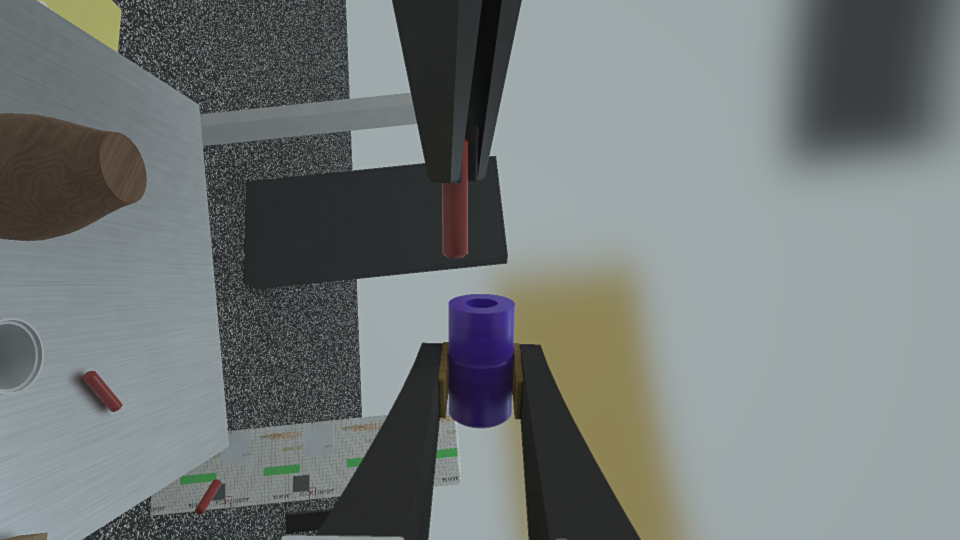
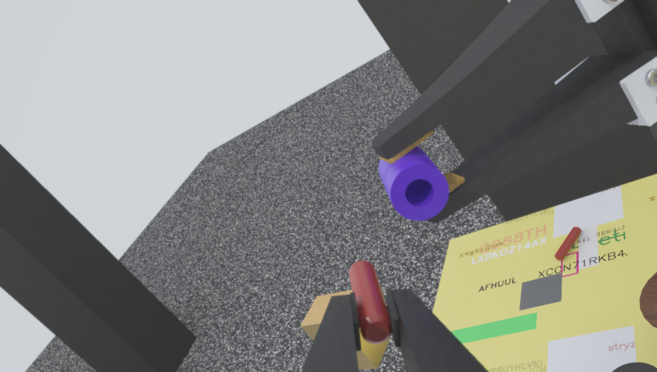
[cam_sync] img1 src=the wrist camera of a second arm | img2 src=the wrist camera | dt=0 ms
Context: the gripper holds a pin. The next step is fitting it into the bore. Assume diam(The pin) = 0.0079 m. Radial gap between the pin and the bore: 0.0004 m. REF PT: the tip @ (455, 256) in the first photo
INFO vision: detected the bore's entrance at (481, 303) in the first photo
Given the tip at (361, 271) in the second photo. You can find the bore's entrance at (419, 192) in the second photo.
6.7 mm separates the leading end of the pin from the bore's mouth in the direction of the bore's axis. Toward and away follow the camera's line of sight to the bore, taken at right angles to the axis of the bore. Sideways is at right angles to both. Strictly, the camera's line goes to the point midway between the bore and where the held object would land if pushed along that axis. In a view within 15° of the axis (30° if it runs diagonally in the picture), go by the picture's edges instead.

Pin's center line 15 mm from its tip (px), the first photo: (455, 208)

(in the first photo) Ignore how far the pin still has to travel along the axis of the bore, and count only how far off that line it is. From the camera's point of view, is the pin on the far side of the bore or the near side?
The far side
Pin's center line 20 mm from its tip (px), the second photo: (369, 301)
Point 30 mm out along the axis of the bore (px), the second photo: (440, 227)
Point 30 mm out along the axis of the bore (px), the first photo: (483, 188)
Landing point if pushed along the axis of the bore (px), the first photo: (455, 277)
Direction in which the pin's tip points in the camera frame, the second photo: [-0.05, -0.27, 0.96]
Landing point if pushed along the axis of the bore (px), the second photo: (360, 262)

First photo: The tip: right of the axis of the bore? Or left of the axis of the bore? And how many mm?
7.6 mm left

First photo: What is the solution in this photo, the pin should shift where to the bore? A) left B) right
B

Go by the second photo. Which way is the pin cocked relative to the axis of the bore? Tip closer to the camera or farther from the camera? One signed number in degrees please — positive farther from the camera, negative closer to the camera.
0
